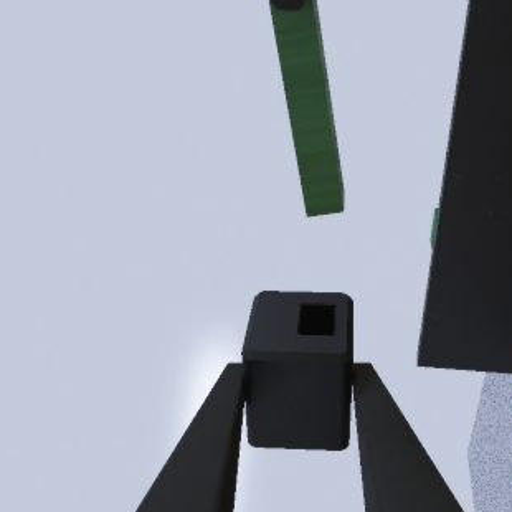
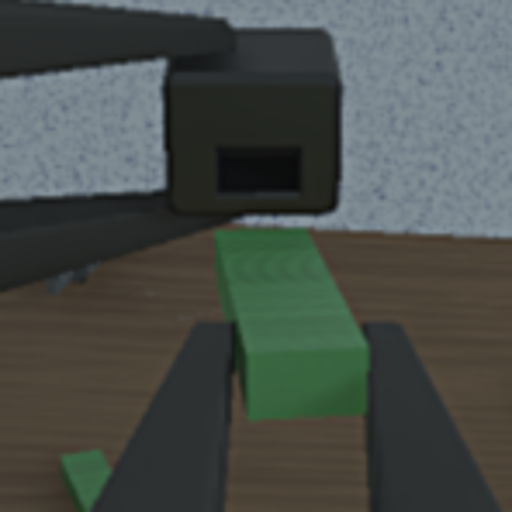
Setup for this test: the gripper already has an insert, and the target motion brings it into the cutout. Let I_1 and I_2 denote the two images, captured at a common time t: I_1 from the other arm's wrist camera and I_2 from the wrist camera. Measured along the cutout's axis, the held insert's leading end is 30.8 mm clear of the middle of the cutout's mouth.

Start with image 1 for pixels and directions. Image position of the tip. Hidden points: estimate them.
(326,204)
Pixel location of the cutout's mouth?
(317,318)
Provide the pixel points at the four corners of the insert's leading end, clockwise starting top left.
(310,197), (344,192), (343,212), (306,217)
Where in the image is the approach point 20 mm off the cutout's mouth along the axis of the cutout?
(318,247)
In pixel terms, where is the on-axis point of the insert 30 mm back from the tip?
(304,65)
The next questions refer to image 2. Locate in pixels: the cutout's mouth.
(258,171)
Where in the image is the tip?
(260,254)
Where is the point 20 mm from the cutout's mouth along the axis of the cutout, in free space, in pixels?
(259,216)
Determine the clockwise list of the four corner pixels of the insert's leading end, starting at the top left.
(214,230), (305,227), (305,277), (215,281)
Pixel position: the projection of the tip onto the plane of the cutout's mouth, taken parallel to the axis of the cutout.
(259,181)
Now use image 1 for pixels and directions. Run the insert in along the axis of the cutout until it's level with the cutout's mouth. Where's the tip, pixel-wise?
(324,318)
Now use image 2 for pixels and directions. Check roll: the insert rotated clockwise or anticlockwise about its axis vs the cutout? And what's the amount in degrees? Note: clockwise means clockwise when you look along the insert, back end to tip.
0°
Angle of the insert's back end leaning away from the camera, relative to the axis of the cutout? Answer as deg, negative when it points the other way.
-10
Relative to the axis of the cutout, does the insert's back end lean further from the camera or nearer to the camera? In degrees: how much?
Nearer, 10°
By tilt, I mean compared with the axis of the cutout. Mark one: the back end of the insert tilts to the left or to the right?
right
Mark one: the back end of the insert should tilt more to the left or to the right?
left
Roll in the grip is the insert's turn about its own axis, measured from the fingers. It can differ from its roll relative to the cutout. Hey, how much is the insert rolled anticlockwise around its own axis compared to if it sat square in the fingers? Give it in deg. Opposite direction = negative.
1
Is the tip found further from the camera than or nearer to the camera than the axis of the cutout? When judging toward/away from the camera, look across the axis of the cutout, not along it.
Further
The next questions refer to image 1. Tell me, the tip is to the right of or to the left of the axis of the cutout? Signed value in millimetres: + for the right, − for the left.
1.8
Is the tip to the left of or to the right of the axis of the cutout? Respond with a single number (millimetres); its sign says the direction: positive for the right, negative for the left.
1.8
